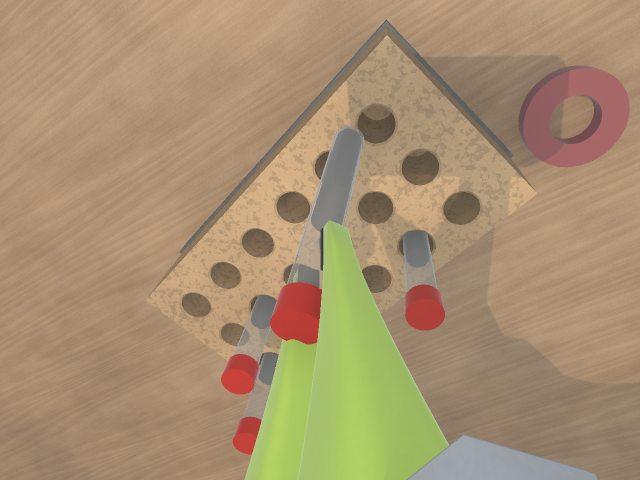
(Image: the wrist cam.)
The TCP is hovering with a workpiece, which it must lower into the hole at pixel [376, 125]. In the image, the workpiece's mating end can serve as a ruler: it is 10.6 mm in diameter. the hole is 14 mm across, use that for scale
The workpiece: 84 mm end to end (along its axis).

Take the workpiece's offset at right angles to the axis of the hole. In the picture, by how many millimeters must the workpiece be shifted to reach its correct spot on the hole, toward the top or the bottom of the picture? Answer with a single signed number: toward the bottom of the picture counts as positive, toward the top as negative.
-2 mm
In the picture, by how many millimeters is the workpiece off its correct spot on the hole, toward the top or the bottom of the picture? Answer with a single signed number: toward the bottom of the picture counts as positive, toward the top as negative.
+2 mm
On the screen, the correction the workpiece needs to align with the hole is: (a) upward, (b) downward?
(a) upward
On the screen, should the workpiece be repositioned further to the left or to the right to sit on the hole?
It should be repositioned further to the right.
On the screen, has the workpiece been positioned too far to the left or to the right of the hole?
It has been positioned too far to the left.
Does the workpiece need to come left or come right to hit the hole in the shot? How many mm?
Right, 9 mm
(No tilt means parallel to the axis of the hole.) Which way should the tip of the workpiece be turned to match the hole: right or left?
Left
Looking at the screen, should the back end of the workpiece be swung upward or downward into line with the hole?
upward
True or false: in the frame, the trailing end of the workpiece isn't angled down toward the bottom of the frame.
False
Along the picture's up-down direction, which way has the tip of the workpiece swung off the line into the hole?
Upward
